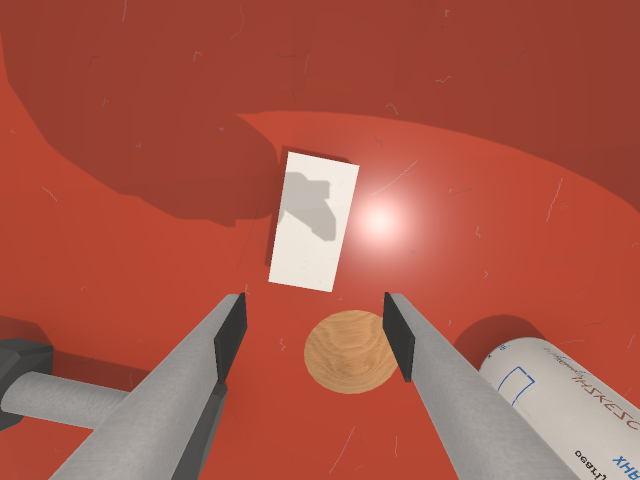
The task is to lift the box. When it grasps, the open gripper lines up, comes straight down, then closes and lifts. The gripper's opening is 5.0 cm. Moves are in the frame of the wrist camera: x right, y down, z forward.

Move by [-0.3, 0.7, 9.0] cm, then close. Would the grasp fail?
Yes
